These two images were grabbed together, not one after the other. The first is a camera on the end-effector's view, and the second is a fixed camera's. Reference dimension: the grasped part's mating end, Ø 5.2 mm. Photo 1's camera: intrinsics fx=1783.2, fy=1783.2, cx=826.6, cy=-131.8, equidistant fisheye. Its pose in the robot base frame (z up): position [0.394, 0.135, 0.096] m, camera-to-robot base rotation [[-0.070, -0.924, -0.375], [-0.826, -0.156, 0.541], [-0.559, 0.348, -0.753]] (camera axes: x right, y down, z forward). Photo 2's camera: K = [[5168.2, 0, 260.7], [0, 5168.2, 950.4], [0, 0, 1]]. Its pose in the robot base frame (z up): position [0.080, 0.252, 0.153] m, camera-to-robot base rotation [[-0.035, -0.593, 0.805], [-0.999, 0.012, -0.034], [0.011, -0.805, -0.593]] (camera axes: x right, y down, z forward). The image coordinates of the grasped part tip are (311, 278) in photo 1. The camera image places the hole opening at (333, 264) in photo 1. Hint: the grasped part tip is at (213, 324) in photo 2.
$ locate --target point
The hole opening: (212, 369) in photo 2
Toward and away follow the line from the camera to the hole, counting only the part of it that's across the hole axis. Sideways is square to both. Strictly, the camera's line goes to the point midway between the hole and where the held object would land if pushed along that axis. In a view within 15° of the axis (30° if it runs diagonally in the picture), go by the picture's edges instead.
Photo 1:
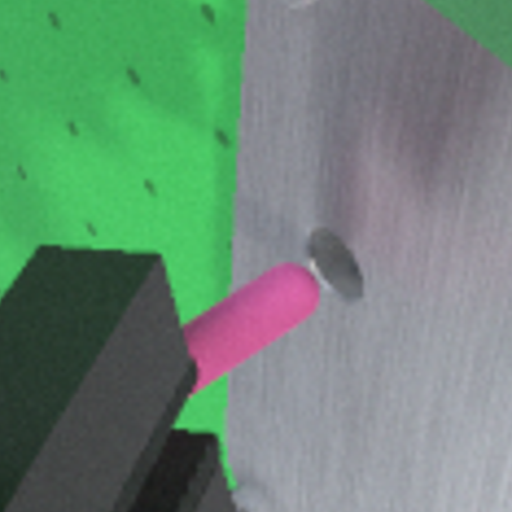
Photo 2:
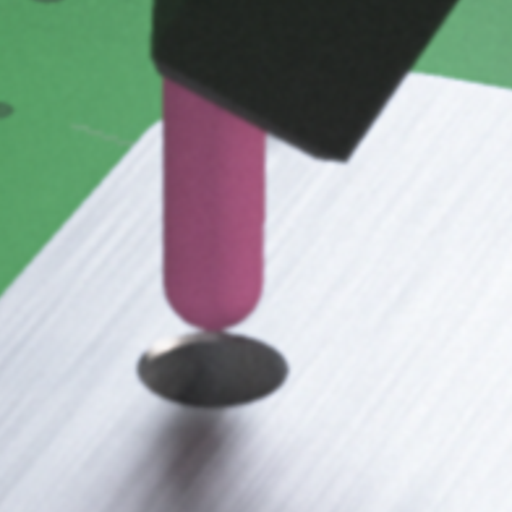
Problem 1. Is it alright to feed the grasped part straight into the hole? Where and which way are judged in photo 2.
Yes. It's lined up and straight, so slide it straight in.
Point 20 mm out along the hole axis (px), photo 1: (157, 380)
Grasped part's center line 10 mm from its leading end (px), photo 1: (224, 335)
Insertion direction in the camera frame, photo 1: [0.56, -0.35, 0.75]
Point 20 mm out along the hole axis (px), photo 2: (214, 11)
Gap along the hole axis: 3 mm
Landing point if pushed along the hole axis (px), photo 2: (212, 369)
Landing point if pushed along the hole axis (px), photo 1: (333, 264)
